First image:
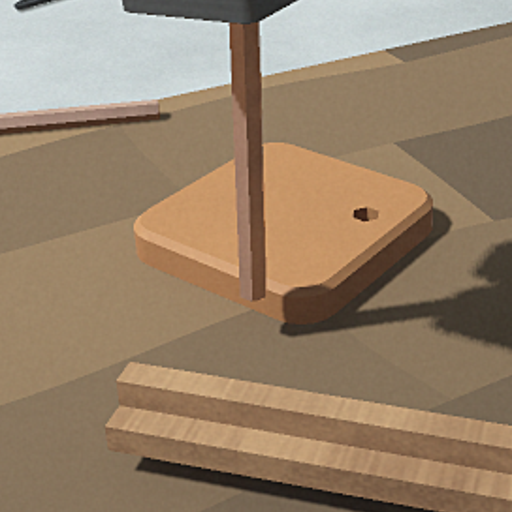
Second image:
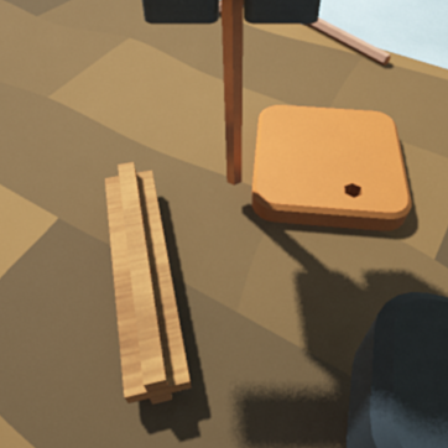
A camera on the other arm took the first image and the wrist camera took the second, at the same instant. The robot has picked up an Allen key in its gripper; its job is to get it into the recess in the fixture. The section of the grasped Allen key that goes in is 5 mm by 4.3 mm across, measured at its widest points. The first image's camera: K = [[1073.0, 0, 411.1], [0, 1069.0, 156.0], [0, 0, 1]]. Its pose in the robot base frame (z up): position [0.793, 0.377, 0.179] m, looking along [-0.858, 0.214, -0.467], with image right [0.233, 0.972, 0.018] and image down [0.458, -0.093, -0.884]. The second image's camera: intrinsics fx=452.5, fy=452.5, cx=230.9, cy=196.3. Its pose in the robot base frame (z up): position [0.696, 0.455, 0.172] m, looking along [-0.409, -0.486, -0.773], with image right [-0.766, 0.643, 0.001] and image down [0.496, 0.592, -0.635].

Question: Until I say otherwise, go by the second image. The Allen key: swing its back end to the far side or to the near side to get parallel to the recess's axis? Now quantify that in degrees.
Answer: 2° to the far side
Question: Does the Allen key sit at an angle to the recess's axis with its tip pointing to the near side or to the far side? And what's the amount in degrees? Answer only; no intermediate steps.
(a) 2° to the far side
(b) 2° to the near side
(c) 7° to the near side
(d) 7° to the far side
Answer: a
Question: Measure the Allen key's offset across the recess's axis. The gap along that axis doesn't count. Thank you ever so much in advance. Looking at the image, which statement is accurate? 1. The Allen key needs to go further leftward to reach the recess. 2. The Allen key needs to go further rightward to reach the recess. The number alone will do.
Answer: 2
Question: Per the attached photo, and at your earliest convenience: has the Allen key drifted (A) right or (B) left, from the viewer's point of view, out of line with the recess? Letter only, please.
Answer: B
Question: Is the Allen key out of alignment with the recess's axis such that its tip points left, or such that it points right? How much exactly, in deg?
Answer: 0°
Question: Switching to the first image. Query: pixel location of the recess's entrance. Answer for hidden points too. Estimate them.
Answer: (365, 214)
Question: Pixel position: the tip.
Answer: (253, 294)
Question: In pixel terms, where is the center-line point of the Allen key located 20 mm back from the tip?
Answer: (250, 195)
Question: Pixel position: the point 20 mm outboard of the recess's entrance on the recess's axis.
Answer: (365, 123)
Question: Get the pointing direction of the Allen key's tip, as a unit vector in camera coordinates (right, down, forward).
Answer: [-0.05, 0.87, 0.49]
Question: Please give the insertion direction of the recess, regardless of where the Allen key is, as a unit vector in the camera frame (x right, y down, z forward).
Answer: [-0.02, 0.88, 0.47]
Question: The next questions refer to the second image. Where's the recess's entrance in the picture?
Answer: (353, 190)
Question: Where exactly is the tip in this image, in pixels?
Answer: (234, 179)
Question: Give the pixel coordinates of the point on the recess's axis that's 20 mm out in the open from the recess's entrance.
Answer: (369, 140)
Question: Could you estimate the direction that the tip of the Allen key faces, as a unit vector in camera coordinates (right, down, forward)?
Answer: [0.01, 0.61, 0.80]
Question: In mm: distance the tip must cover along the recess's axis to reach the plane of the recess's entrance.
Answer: 1.5 mm
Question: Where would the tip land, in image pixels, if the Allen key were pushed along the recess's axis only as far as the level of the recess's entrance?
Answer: (234, 182)
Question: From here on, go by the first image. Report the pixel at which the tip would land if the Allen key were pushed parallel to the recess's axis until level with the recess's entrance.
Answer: (254, 301)
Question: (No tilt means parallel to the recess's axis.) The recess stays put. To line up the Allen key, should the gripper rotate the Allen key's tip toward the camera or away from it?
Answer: Rotate the tip 2° toward the camera.
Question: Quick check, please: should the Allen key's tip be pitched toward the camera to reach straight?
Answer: Yes
